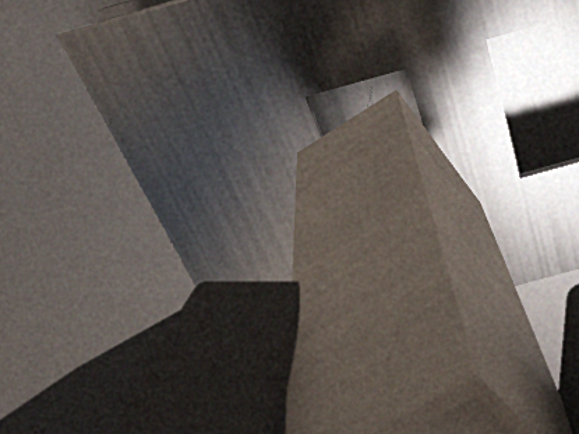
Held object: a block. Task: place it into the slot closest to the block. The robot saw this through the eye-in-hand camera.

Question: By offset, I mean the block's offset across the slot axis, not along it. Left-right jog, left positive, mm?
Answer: 2.3 mm

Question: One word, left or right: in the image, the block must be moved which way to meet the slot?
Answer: left

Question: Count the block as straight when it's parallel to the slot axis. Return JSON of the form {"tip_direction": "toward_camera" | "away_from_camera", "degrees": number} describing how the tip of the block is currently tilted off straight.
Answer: {"tip_direction": "toward_camera", "degrees": 4}

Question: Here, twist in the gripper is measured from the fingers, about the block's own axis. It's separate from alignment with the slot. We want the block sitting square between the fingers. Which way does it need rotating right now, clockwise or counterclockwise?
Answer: It needs rotating clockwise, by 31°.

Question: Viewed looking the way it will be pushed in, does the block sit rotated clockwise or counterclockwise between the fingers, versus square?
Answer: counterclockwise

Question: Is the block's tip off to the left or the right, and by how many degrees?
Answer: The left, 6°

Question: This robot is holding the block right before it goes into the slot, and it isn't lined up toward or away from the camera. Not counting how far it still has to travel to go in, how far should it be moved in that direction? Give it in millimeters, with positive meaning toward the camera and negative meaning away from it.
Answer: -2.8 mm

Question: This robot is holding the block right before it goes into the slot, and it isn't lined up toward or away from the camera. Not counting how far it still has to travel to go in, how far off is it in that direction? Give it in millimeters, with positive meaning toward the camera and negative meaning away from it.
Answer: +2.8 mm

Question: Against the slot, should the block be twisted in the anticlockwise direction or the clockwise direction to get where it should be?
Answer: clockwise
